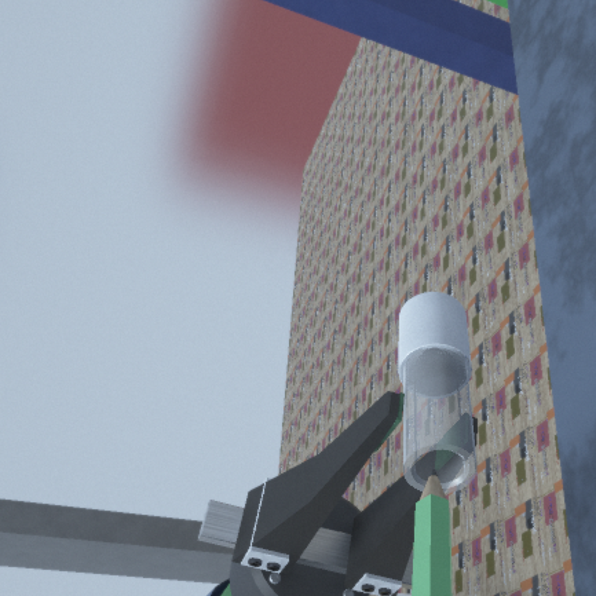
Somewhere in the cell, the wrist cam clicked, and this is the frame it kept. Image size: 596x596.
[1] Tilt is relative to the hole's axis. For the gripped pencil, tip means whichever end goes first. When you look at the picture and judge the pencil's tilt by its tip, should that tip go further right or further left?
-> The tip should go further left.

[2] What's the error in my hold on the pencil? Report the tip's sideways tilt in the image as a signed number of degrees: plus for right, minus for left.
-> 2°

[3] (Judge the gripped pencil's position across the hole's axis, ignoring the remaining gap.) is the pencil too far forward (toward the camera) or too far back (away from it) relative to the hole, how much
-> too far forward, 5 mm

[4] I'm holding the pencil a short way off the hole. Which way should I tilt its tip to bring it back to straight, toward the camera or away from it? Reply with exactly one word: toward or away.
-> toward

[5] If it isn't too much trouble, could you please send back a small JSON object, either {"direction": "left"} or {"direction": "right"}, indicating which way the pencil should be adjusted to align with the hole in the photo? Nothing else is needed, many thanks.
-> {"direction": "right"}

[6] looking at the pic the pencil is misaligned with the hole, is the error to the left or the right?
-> to the left
